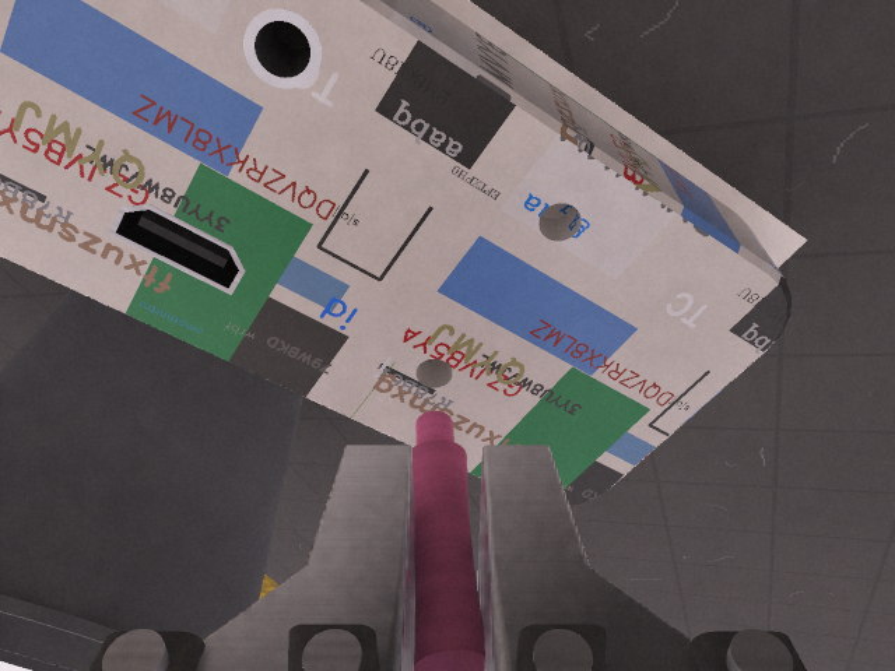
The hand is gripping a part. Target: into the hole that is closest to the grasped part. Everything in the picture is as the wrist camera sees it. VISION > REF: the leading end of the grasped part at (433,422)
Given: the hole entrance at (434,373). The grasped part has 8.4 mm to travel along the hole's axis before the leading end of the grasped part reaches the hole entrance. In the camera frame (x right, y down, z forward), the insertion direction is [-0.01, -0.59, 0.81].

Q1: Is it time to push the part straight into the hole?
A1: No. Tilt the part's back end 4 degrees left and 7 degrees closer to the camera, pivoting on its leading end. Move the part 0.0015 m closer to the camera. Then push it straight in.
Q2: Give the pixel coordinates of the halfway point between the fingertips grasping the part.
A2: (447,519)
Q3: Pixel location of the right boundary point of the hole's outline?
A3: (452,373)
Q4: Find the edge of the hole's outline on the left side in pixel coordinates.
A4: (415,373)
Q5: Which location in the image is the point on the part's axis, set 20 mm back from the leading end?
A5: (444,559)
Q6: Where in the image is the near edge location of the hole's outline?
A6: (434,359)
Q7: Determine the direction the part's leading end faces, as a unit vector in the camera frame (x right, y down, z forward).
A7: [-0.07, -0.69, 0.72]
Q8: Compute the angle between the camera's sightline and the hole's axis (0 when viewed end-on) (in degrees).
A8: 39
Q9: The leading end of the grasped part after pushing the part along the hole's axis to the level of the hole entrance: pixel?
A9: (434,381)
